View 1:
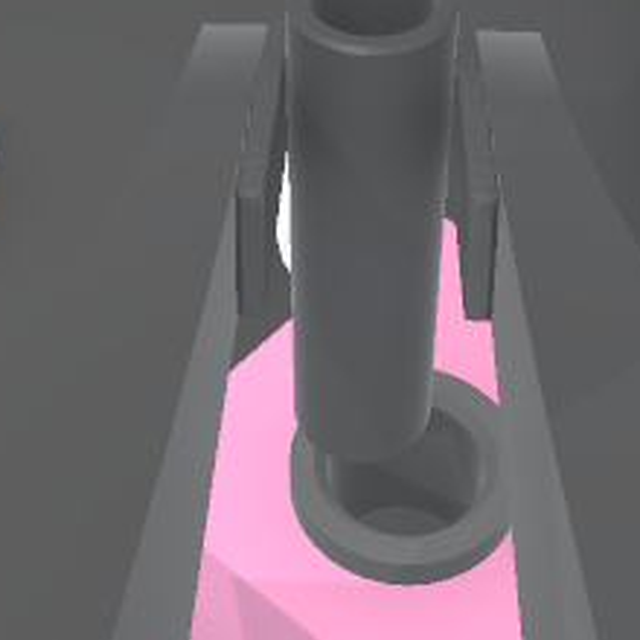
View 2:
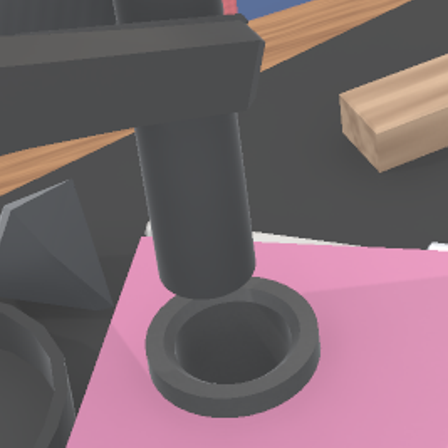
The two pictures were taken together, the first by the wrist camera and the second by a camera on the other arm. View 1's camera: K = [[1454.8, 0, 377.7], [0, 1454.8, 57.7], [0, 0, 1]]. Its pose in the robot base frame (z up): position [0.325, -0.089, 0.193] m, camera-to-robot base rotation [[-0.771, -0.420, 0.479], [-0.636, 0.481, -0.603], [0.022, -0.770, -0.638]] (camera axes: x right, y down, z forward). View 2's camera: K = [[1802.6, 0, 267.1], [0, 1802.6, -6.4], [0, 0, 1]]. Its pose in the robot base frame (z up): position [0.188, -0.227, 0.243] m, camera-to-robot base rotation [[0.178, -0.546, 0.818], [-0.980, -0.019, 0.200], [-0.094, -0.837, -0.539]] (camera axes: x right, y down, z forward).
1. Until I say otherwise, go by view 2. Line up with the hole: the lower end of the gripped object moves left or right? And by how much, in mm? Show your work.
Tip at (207, 266), hole at (231, 334)
Gap along the axis ≈ 10.1 mm
Pushed straight in, it lands at (214, 316)
Its miss has a component of 14.2 px left
Scale that way ≈ 6.6 px/mm
Offset = 14.2 / 6.6 = 2.2 mm
Answer: 2.2 mm right
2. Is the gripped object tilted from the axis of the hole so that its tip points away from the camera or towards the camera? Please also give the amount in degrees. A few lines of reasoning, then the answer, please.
Tip at (207, 266)
30 mm back along its center line: (183, 104)
If it were straight, that would be at (183, 104)
The difference has a component of 0.0 px towards the camera
At about 4.16 px/mm, that's 0.0 / 4.16 = 0.0 mm
Its tail end leans asin(0.0 / 30) = 0° that way
Answer: 0°
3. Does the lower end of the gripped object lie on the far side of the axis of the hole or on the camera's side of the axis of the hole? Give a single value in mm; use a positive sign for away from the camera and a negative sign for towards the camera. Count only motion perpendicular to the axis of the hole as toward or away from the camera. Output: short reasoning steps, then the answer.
View 2: tip at (207, 266), hole at (231, 334)
View 1: tip at (362, 404), hole at (406, 459)
Let g be the gap along the axis, d the offset away from view 2's camera, and s the offset to the right in view 2
s ≈ -2.1 mm
In view 2 it looks 10.5 mm out along the axis: 0.73 g + 0.68 d = 10.5
In view 1 it looks -5.1 mm across the axis (right is positive): -0.95 d + 0.32 s = -5.1
Solving: g = 10.0 mm, d = 4.7 mm
Answer: 4.7
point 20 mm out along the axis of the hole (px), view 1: (412, 344)
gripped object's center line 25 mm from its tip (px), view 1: (366, 244)
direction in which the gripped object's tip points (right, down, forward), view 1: [-0.02, 0.77, 0.64]
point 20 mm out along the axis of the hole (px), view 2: (217, 232)
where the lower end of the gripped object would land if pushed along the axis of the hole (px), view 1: (360, 460)
